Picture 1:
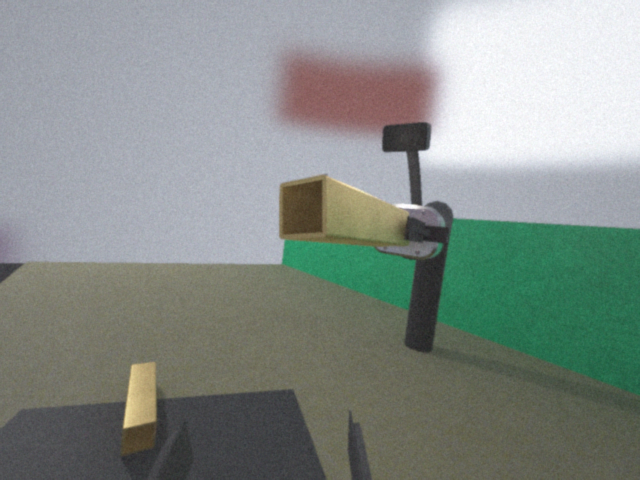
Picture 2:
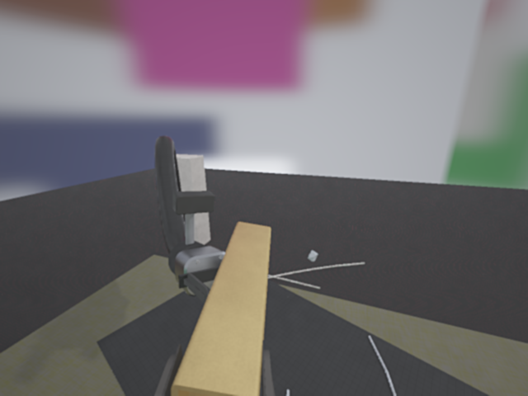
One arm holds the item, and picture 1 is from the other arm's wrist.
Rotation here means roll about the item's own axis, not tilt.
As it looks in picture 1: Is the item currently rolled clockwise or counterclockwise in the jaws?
Counterclockwise
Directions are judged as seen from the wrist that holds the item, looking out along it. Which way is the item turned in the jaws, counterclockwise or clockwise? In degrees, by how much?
Clockwise, 10°
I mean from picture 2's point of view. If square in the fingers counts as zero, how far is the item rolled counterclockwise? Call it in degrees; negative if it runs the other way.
-10
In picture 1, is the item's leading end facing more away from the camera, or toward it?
Toward
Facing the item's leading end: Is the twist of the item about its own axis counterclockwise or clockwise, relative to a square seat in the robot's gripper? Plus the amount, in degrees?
Counterclockwise, 10°
